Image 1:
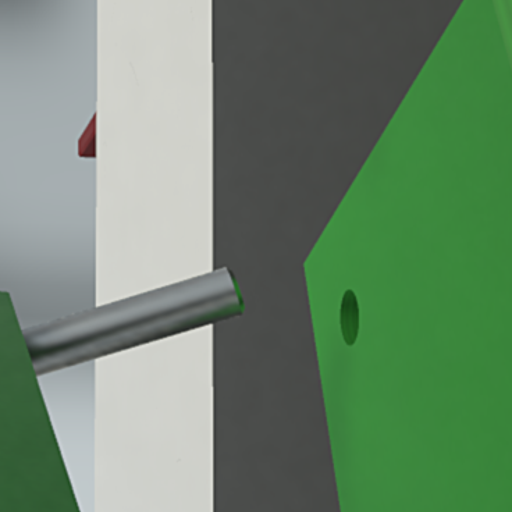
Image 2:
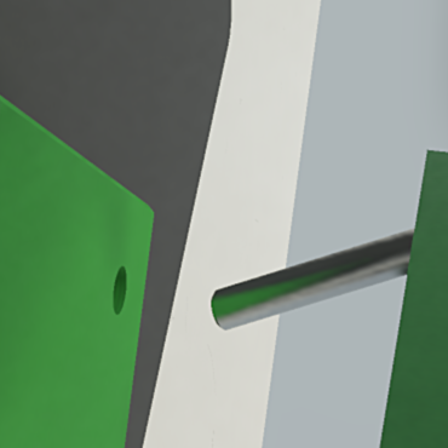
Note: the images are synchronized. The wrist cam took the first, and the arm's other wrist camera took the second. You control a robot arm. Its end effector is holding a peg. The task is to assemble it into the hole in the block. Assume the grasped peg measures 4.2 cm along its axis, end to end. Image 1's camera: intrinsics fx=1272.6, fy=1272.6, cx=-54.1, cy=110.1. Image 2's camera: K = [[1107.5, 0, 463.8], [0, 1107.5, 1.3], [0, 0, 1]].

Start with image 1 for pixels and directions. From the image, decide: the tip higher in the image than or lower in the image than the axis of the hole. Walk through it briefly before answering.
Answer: Tip at (238, 289), hole at (349, 317)
Gap along the axis ≈ 11.4 mm
Pushed straight in, it lands at (352, 294)
Its miss has a component of 23.6 px up in the image
Scale that way ≈ 10.15 px/mm
Offset = 23.6 / 10.15 = 2.3 mm
So: Higher
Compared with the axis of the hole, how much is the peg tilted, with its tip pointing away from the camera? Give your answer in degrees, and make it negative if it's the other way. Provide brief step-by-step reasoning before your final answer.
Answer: If it were straight, the peg would be seen about 76° from end-on
It's seen about 86° from end-on
Its tail end leans 86 - 76 = 10° away from the camera, so its tip points towards the camera
So: -10
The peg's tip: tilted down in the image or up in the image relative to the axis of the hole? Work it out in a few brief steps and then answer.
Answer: Tip at (238, 289)
20 mm back along its center line: (45, 348)
If it were straight, that would be at (37, 282)
The difference has a component of 66.2 px down in the image
At about 10.14 px/mm, that's 66.2 / 10.14 = 6.5 mm
Its tail end leans asin(6.5 / 20) = 19° that way, so its tip points up in the image
So: Up
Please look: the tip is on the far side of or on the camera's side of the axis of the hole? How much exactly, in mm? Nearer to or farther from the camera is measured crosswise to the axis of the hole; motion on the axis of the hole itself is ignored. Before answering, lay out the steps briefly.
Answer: Image 1: tip at (238, 289), hole at (349, 317)
Image 2: tip at (218, 310), hole at (120, 290)
Let g be the gap along the axis, d the offset away from image 1's camera, and s the offset downward in image 1
s ≈ -2.3 mm
In image 1 it looks 10.5 mm out along the axis: 0.95 g + 0.33 d = 10.5
In image 2 it looks 2.0 mm across the axis (down is positive): -0.86 d - 0.51 s = 2.0
Solving: g = 11.4 mm, d = -1.0 mm
So: 1.0 mm to the camera's side
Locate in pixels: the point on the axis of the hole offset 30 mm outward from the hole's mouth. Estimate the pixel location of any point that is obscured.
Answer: (49, 306)
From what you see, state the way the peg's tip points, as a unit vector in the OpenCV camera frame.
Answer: [0.95, -0.31, -0.10]
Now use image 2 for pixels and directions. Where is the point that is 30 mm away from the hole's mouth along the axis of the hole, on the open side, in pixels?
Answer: (374, 299)
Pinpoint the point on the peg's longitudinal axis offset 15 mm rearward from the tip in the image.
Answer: (335, 274)
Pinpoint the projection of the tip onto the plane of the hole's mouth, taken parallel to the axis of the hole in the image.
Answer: (121, 307)
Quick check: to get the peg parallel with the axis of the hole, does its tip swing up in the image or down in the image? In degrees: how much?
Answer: 18° up
